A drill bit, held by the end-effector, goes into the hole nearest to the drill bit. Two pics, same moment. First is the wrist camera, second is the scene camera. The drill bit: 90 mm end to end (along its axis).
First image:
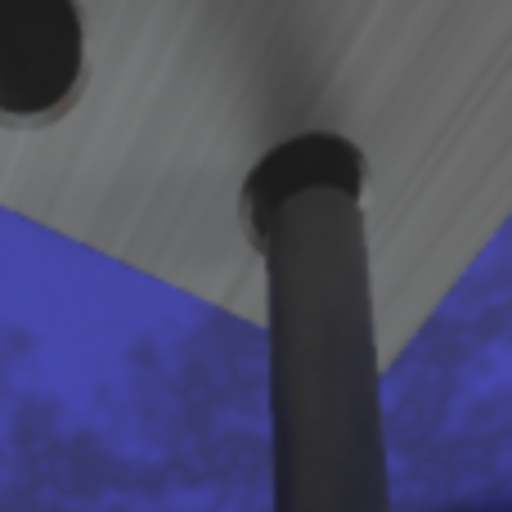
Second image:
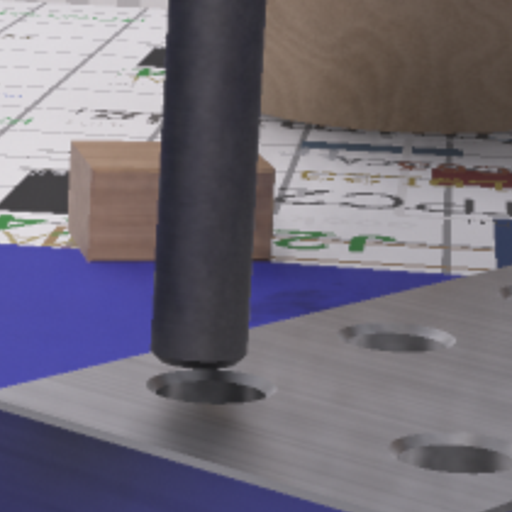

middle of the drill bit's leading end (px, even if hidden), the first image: (314, 230)

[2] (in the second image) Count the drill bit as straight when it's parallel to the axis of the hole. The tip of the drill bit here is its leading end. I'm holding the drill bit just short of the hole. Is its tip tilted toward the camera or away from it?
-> Toward the camera.

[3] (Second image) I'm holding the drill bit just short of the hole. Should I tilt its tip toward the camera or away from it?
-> Away from the camera.
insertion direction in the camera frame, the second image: [-0.05, 0.99, 0.13]
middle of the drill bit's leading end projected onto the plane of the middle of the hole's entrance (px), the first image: (312, 213)
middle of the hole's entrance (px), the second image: (211, 386)
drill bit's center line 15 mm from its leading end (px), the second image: (207, 184)
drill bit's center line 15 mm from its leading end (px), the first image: (321, 351)
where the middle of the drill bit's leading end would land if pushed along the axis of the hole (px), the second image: (197, 387)
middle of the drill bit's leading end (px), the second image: (198, 360)
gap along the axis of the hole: 2.3 mm
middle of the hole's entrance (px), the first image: (304, 201)

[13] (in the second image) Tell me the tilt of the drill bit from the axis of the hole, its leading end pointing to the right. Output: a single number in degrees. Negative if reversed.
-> -1
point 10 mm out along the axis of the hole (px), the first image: (315, 278)

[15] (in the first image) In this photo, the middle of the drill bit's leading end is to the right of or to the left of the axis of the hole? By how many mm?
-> 0.4 mm right

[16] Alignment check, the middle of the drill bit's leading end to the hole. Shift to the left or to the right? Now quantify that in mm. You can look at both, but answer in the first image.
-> 0.4 mm left
